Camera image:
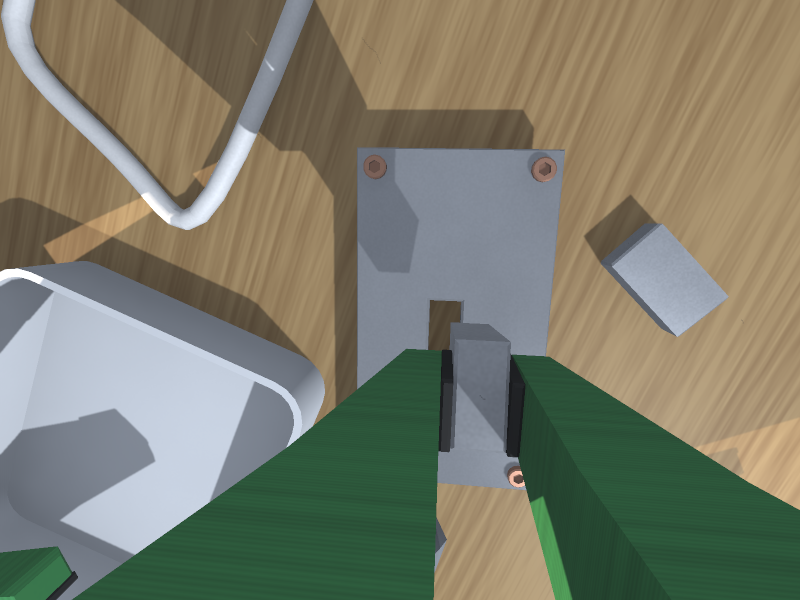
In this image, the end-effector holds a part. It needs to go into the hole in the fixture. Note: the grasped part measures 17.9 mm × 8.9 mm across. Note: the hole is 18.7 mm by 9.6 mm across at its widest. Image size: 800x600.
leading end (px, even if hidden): [467, 360]
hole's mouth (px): [444, 331]
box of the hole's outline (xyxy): [427, 300, 461, 361]
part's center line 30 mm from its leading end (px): [480, 396]
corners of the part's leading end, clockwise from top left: [453, 324], [485, 326], [482, 396], [450, 394]
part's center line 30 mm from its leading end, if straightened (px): [477, 426]
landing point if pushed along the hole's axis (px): [463, 330]

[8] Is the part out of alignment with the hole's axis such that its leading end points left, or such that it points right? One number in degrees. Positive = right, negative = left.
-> -1

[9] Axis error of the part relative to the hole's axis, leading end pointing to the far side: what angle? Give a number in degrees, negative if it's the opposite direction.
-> 10
